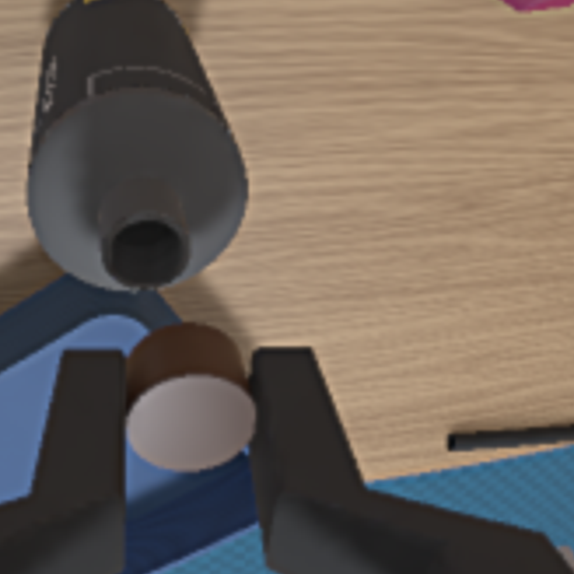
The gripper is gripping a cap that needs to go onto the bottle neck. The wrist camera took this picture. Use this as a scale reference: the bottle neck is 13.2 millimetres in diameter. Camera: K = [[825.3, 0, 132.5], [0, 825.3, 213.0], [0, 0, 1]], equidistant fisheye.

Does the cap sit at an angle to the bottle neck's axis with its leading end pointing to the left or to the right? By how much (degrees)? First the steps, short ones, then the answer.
Leading end at [183, 369]
10 mm back along its center line: [190, 416]
If it were straight, that would be at [191, 416]
The difference has a component of 1.3 px to the left
At about 7.43 px/mm, that's 1.3 / 7.43 = 0.2 mm
Its back end leans asin(0.2 / 10) = 1° that way, so its leading end points to the right
Final answer: Right, 1 degree
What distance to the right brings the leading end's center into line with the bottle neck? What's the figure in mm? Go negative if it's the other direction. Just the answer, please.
-2.5
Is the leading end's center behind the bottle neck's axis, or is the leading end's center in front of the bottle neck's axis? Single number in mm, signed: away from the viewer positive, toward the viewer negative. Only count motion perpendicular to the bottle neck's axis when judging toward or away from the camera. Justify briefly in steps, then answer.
Leading end at [183, 369], bottle neck at [146, 252]
Gap along the axis ≈ 9.6 mm
Pushed straight on, it lands at [176, 330]
Its miss has a component of 81.2 px away from the viewer
Scale that way ≈ 5.53 px/mm
Offset = 81.2 / 5.53 = 14.7 mm
Final answer: +14.7
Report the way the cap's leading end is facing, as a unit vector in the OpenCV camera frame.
[-0.05, -0.47, 0.88]
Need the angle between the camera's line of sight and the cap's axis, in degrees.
40 degrees
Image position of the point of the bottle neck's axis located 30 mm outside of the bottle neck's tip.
[167, 389]
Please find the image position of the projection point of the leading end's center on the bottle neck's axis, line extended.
[152, 290]
